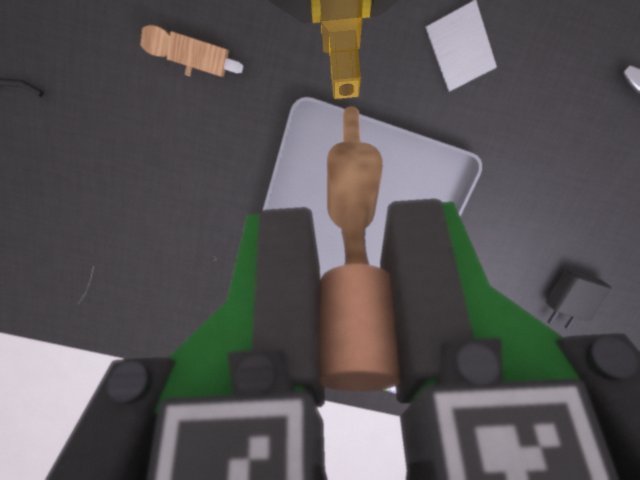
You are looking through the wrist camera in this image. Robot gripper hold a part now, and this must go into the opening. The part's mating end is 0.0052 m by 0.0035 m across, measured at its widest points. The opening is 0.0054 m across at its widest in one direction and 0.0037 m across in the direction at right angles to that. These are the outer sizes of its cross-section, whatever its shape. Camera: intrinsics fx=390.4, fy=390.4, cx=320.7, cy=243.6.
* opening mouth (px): (346, 89)
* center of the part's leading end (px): (350, 115)
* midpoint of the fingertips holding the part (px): (349, 238)
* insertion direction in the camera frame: [-0.08, -0.99, 0.15]
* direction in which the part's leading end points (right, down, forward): [0.02, -0.84, 0.54]
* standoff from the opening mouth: 9 mm
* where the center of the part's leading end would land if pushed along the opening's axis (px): (347, 79)
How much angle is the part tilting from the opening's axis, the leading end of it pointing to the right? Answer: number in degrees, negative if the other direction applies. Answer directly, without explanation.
2
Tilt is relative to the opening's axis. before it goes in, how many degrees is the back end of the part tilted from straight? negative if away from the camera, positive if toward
+25°
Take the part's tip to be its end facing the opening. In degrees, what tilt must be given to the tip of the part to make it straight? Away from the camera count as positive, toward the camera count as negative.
-25°
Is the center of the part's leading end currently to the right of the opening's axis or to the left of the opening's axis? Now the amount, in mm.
0 mm
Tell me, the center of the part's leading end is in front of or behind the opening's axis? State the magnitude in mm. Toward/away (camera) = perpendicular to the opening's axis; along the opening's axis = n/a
4 mm in front
